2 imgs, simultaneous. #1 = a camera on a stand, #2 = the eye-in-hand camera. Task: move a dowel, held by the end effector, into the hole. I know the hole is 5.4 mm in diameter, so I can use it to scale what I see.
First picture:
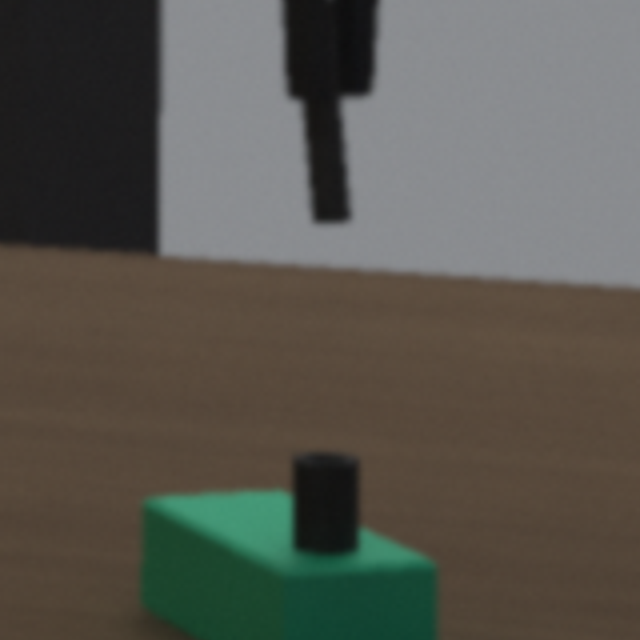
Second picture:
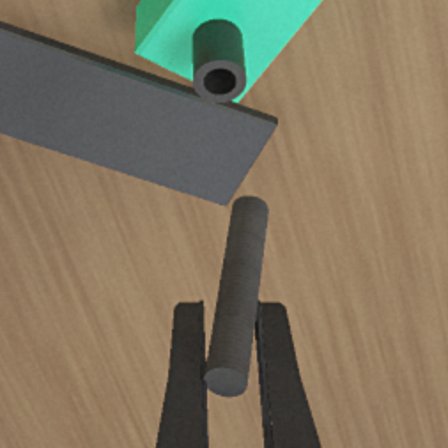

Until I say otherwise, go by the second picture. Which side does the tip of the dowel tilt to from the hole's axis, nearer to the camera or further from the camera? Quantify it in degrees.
1° further
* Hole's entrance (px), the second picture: (220, 81)
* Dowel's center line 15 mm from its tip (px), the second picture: (238, 292)

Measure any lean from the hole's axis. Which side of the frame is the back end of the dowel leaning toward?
Left

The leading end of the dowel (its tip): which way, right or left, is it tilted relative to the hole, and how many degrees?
Right, 9°
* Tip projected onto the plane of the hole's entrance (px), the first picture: (329, 453)
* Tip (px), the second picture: (250, 209)
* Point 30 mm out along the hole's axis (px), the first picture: (328, 224)
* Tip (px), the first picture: (331, 219)
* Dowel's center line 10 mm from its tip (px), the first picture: (325, 144)
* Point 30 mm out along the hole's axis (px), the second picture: (228, 215)

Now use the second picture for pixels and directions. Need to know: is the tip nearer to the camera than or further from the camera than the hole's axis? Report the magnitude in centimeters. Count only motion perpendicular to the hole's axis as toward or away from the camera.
0.11 cm nearer

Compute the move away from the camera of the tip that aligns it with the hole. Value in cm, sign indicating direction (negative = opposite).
0.11
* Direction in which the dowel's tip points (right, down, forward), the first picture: [0.10, 0.99, 0.13]
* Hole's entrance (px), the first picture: (326, 458)
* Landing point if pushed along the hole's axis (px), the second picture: (238, 74)

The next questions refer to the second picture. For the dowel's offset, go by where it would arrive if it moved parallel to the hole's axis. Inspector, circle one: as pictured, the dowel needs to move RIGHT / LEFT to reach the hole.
Left

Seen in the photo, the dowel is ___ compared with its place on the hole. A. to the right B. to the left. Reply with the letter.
A
